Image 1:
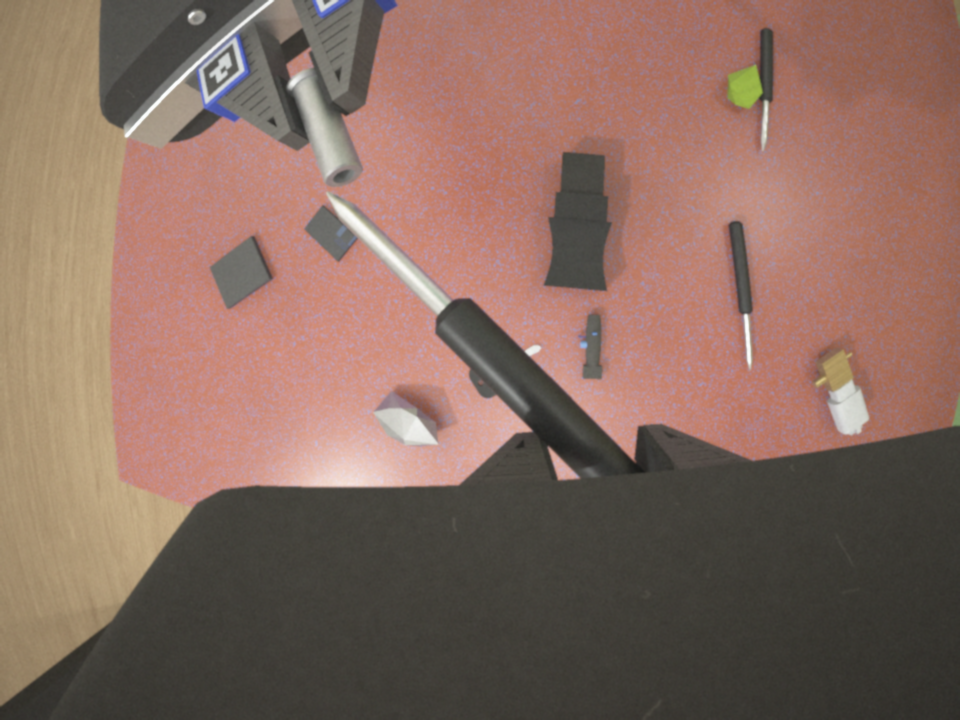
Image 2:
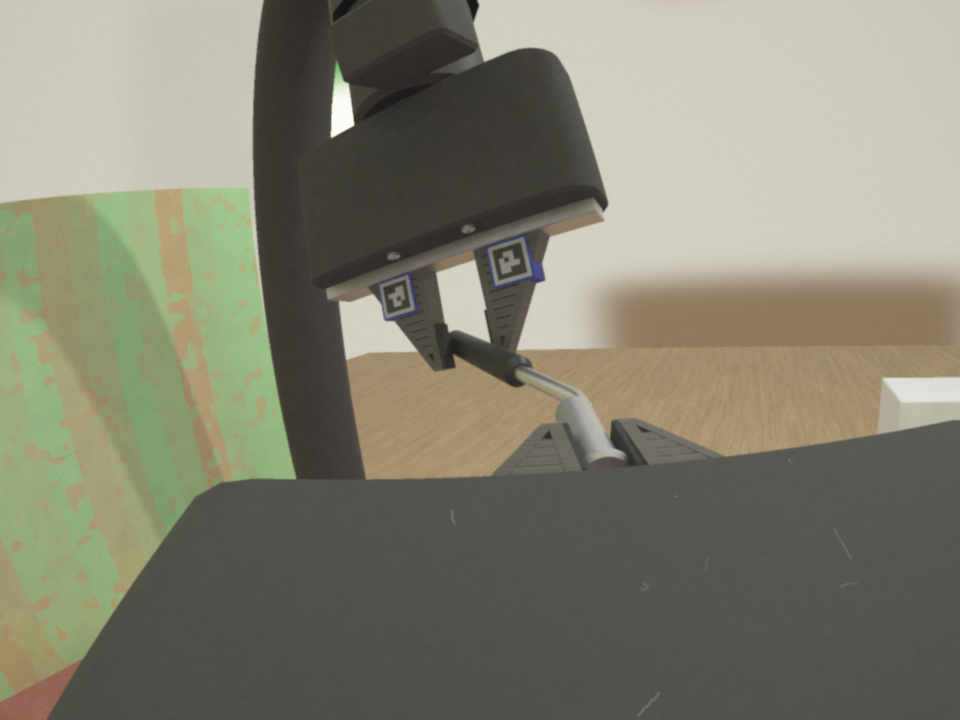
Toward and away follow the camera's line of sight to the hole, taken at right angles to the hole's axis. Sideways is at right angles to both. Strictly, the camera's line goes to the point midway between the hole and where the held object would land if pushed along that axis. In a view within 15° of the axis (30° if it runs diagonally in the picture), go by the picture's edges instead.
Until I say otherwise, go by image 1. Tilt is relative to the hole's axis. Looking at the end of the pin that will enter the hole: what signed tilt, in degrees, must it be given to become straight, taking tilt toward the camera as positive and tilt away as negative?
3°
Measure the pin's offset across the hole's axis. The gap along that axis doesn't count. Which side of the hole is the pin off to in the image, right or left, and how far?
Left, 4.9 mm
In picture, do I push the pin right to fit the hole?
Yes
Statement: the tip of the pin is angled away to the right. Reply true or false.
false
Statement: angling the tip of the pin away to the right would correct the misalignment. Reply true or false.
true
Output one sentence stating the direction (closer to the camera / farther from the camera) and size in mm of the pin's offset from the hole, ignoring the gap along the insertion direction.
The pin is 1.4 mm farther from the camera.
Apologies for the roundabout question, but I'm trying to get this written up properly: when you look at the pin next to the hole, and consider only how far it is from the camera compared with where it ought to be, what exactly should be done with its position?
Move it closer to the camera
